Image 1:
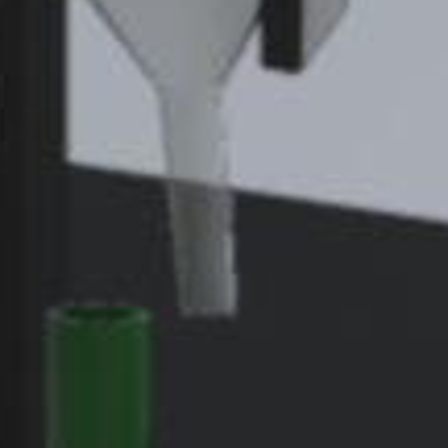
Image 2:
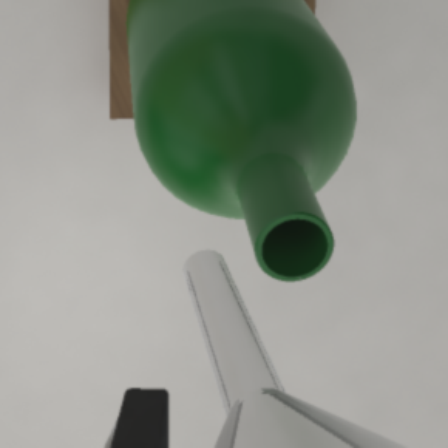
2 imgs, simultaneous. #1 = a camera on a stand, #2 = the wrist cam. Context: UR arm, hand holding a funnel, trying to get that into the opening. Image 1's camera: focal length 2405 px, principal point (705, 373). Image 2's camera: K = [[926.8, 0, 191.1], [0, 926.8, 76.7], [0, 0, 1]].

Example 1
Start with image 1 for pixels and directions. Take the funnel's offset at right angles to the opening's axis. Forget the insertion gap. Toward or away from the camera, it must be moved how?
Away from the camera
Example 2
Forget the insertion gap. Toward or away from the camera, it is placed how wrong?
Too much toward the camera
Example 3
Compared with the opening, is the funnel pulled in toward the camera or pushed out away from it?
Pulled in
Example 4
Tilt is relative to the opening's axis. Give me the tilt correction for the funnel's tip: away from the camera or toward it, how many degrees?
Away from the camera, 10°
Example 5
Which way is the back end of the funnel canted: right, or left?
It's canted left.
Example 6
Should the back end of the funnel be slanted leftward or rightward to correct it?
It should be slanted rightward.
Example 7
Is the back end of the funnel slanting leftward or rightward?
It slants leftward.
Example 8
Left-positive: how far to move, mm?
17.1 mm
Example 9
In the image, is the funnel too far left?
No
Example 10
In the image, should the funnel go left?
Yes
